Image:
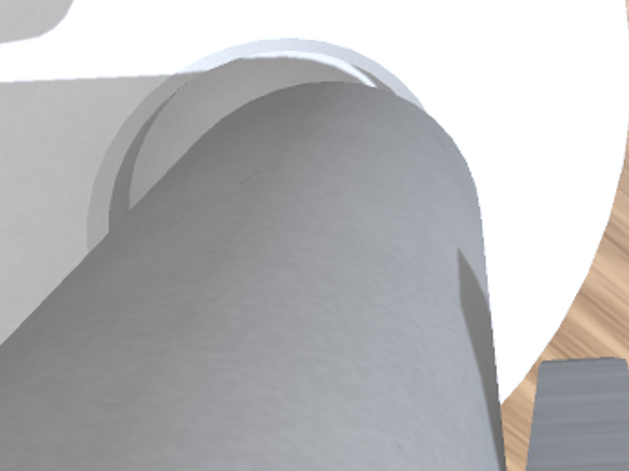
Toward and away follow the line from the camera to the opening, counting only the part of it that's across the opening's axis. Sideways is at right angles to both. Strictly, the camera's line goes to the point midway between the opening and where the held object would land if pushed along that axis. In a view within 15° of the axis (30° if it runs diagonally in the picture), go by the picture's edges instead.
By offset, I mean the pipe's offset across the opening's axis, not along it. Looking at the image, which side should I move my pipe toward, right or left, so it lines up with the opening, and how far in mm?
Left, 7 mm
